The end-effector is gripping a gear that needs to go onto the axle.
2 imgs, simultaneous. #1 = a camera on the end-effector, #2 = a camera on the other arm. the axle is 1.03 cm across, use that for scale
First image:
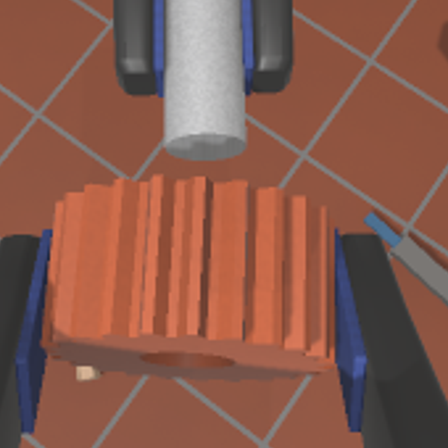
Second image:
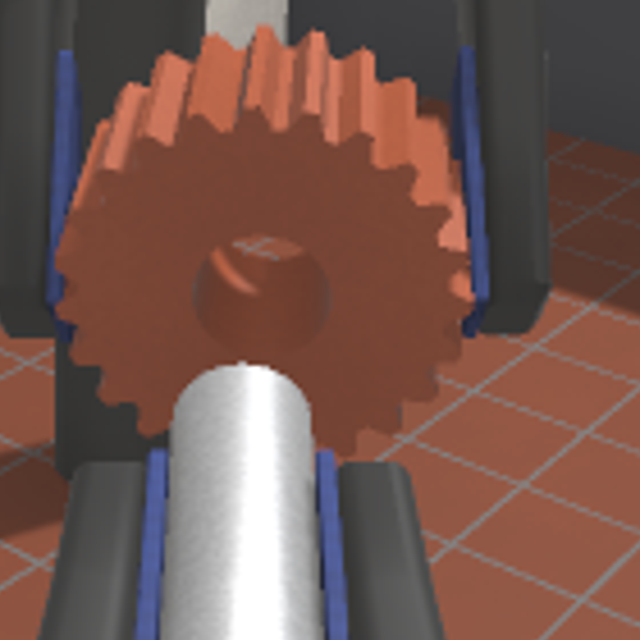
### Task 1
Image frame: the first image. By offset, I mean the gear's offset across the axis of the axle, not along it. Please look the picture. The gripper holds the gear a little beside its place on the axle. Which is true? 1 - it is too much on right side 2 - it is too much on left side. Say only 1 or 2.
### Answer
2
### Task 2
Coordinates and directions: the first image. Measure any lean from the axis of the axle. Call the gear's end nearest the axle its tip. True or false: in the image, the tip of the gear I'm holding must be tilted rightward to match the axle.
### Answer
False
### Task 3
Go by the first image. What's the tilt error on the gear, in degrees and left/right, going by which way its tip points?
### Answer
3.8° right
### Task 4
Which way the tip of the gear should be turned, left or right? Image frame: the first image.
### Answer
It should be turned to the left.
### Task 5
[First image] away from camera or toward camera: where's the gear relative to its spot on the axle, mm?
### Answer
toward camera, 4.6 mm
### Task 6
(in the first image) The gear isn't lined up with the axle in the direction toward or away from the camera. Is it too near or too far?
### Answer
Too near
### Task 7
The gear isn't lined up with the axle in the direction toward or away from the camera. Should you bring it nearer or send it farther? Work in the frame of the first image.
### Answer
Farther
